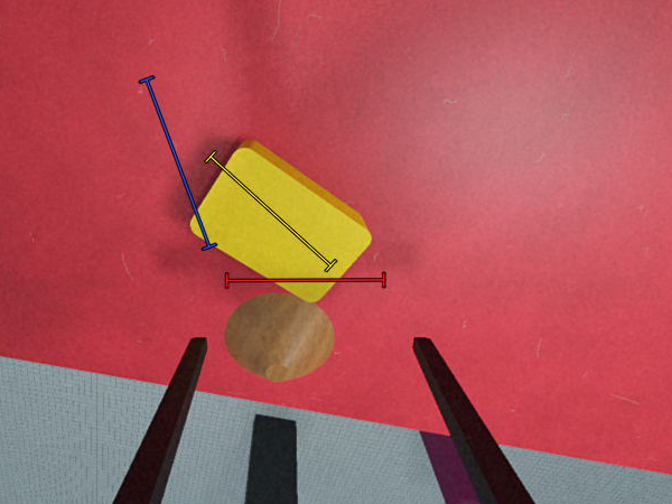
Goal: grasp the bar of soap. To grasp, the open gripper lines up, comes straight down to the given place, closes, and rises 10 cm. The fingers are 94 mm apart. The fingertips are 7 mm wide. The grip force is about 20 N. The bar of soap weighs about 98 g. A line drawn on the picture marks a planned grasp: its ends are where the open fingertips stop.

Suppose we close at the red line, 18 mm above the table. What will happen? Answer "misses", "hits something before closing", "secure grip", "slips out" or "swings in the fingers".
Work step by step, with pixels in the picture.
Open fingertips: (226, 280) and (383, 279)
Way in: clear.
The fingers overlap it by 7 mm from their tips.
They meet a corner or a slope.
That's too steep for friction to hold.
Answer: slips out
